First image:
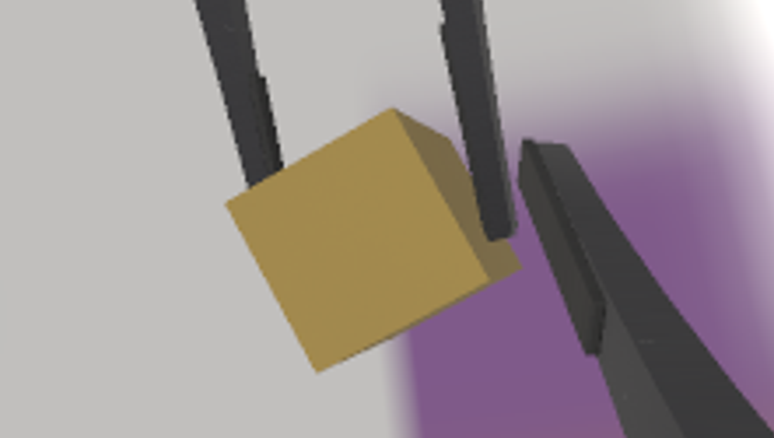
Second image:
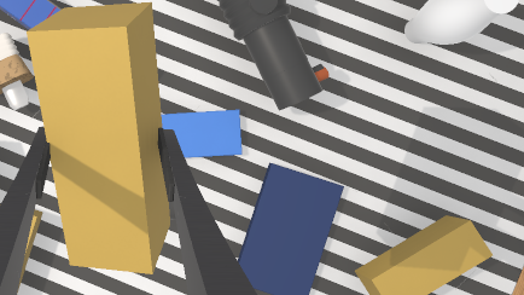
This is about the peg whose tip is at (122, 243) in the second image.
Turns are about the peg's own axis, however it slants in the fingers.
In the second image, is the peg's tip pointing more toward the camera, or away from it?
away

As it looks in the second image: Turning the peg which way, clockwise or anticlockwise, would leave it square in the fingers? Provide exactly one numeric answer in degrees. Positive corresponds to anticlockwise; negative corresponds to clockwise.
17

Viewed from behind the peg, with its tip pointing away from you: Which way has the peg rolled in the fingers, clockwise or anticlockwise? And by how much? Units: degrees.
clockwise, 17°
